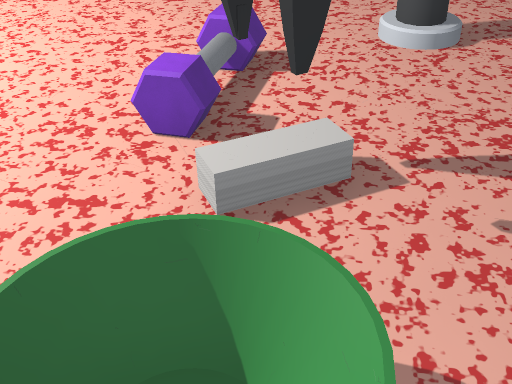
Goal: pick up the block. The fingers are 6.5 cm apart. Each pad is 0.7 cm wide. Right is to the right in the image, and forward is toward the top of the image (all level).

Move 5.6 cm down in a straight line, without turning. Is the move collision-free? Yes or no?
Yes
